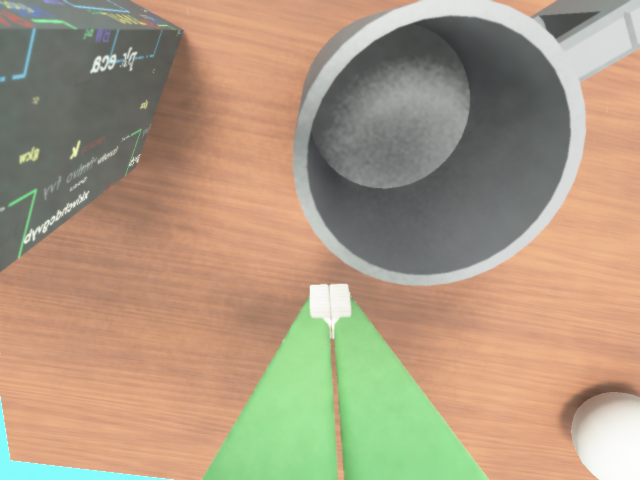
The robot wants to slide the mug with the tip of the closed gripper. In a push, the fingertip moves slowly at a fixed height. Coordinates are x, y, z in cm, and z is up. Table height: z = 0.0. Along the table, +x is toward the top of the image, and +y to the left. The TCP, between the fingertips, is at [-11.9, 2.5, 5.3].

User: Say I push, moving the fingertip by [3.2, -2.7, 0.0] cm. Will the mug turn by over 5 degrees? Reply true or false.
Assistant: true

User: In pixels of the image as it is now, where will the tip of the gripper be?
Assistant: [413, 209]
